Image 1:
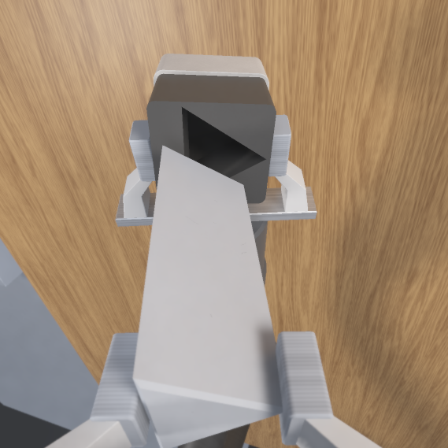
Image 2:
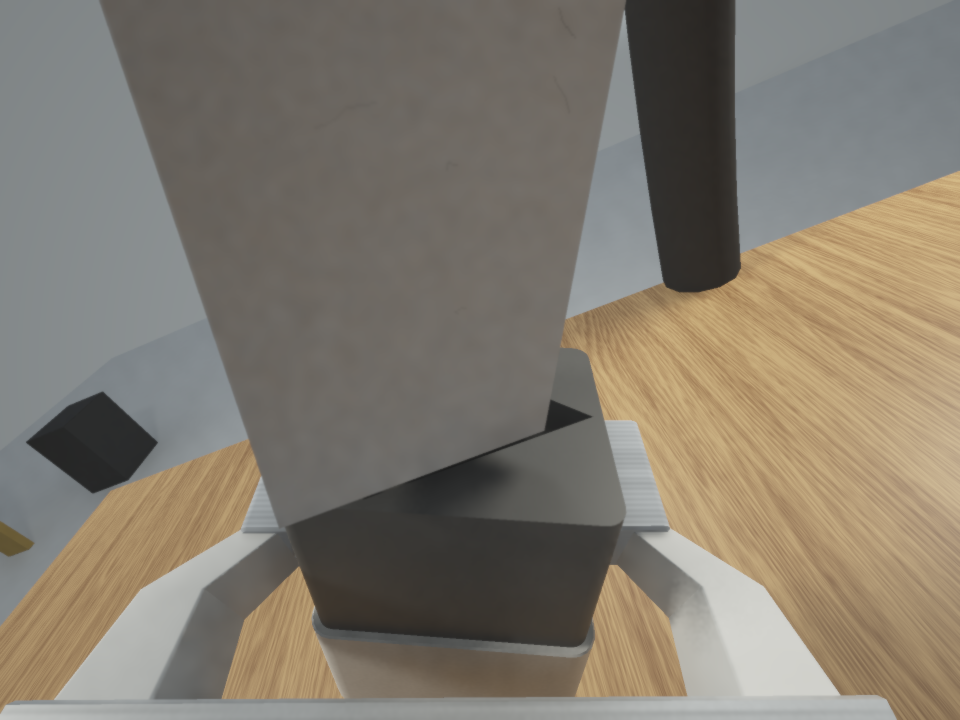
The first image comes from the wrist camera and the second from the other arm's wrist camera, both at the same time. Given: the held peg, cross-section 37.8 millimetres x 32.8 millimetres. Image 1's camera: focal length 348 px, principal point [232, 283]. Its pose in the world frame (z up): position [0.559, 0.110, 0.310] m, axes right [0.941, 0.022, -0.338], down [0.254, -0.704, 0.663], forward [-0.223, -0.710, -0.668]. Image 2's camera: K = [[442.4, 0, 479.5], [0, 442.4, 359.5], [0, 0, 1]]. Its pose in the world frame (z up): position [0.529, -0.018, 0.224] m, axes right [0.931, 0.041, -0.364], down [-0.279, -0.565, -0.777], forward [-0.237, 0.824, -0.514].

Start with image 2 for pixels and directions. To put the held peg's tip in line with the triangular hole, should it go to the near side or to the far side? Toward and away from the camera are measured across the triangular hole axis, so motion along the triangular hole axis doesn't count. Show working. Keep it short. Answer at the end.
Image 2: leading end at [401, 428], triangular hole at [460, 409]
Image 1: leading end at [193, 185], triangular hole at [212, 158]
Let g be the gap along the axis, d the offset away from image 2's camera, and s the offset to the right in image 2
s ≈ -9.8 mm
In image 2 it looks -2.7 mm out along the axis: 0.76 g + 0.65 d + 0.05 s = -2.7
In image 1 it looks 11.4 mm out along the axis: 0.43 g - 0.89 d - 0.16 s = 11.4
Solving: g = 4.6 mm, d = -8.8 mm
Answer: Far side

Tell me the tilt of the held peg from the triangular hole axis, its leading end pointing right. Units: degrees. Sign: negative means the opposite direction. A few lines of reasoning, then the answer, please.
Leading end at [401, 428]
30 mm back along its center line: [388, 236]
If it were straight, that would be at [379, 235]
The difference has a component of 10.1 px right
At about 8.87 px/mm, that's 10.1 / 8.87 = 1.1 mm
Its back end leans asin(1.1 / 30) = 2° that way, so its leading end points left
Answer: -2

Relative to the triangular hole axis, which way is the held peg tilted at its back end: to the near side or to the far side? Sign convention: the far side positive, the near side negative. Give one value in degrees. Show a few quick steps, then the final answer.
If it were straight, the held peg would be seen about 47° from end-on
It's seen about 46° from end-on
Its back end leans 47 - 46 = 1° to the near side, so its leading end points to the far side
Answer: -1

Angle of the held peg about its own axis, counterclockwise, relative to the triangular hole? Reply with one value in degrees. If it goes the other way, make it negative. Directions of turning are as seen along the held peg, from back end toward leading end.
2

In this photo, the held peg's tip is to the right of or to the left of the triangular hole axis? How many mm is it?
9.8 mm left

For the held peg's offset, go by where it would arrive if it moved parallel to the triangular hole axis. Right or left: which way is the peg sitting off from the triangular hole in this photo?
left
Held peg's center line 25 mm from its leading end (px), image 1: [194, 218]
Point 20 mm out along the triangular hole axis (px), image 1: [212, 181]
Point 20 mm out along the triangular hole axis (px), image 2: [459, 309]
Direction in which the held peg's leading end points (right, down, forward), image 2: [-0.06, 0.82, 0.57]
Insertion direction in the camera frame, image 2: [-0.02, 0.82, 0.57]
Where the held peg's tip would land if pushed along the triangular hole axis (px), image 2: [403, 450]
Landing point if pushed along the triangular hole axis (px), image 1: [194, 180]

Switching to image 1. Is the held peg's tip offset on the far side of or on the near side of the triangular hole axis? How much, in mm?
10.8 mm to the far side

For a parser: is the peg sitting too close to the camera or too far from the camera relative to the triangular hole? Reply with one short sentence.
It is too far from the camera.
